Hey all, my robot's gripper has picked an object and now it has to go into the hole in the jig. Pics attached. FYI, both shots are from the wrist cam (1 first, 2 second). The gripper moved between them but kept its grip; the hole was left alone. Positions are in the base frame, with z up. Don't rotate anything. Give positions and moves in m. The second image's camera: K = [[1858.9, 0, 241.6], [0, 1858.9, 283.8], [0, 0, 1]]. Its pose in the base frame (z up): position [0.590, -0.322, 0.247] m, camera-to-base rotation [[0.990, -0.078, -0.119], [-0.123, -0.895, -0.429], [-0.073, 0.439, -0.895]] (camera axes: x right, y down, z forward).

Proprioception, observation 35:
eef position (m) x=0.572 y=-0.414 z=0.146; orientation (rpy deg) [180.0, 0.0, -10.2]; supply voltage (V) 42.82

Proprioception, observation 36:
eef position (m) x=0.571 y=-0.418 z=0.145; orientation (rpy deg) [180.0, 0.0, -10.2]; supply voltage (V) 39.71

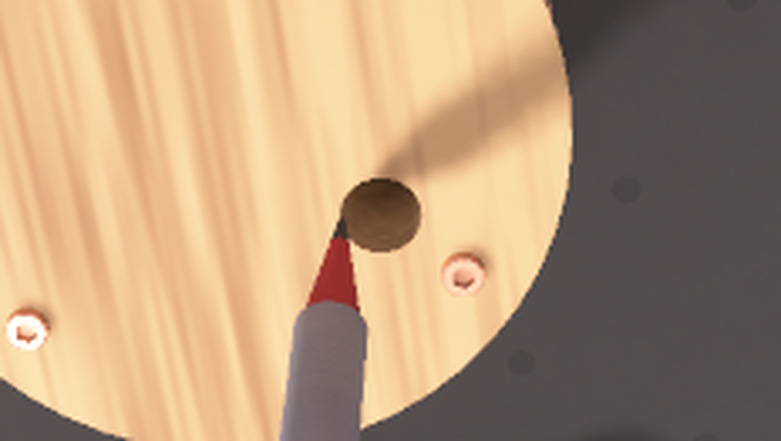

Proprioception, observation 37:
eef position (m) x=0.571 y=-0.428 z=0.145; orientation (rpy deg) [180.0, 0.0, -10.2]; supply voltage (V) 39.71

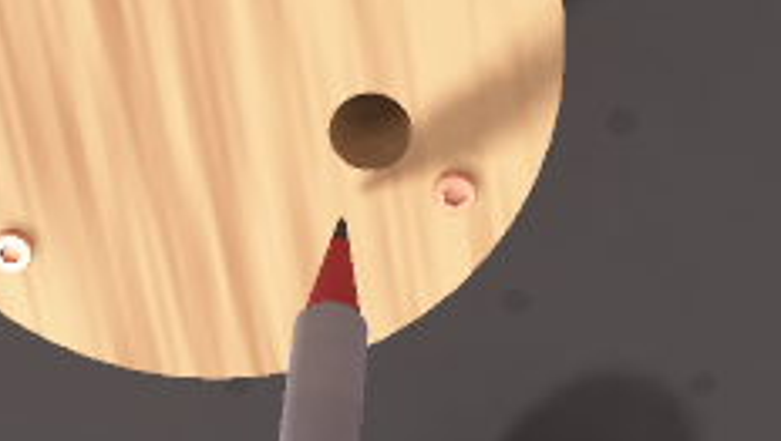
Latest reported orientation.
[180.0, 0.0, -10.2]
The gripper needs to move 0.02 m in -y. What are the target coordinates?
x=0.571 y=-0.448 z=0.145
